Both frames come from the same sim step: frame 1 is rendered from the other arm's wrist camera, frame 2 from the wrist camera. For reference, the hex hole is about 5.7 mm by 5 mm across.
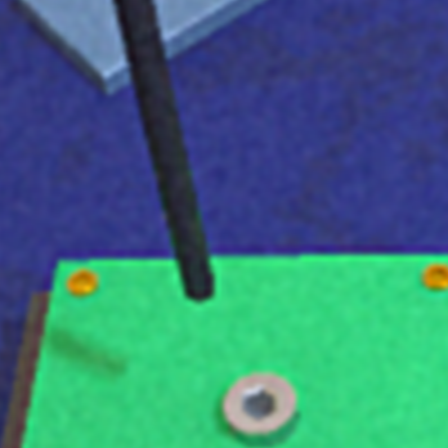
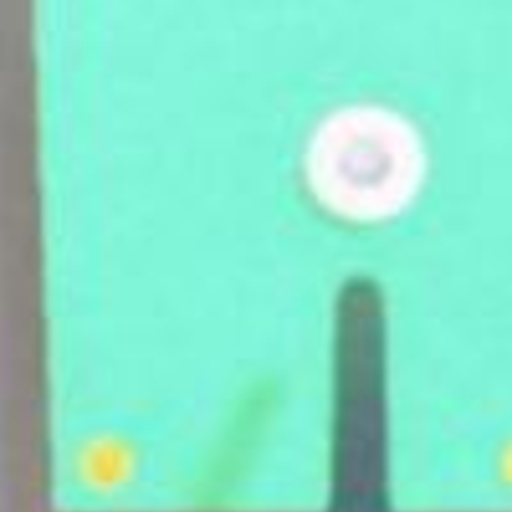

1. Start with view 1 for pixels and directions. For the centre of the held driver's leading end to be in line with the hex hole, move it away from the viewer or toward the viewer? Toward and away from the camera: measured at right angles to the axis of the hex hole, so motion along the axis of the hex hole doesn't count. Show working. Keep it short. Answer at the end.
View 1: tip at [200, 291], hex hole at [259, 402]
View 2: tip at [360, 294], hex hole at [365, 163]
Let g be the gap along the axis, d the offset away from view 1's camera, and s the offset to the right in view 1
s ≈ -4.3 mm
In view 1 it looks 18.0 mm out along the axis: 0.57 g + 0.82 d + 0.01 s = 18.0
In view 2 it looks -0.6 mm across the axis (right is positive): -0.96 d - 0.3 s = -0.6
Solving: g = 28.8 mm, d = 2.0 mm
=> Toward
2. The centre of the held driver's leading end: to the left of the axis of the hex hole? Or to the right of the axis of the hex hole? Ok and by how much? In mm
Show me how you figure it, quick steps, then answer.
Tip at [200, 291], hex hole at [259, 402]
Gap along the axis ≈ 28.7 mm
Pushed straight in, it lands at [230, 400]
Its miss has a component of 27.1 px to the left
Scale that way ≈ 6.25 px/mm
Offset = 27.1 / 6.25 = 4.3 mm
=> Left, 4.3 mm
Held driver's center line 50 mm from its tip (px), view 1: [144, 49]
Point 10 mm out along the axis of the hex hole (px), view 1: [250, 367]
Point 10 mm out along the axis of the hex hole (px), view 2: [365, 190]
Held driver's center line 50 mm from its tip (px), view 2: [359, 481]
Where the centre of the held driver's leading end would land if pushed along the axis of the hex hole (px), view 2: [359, 208]
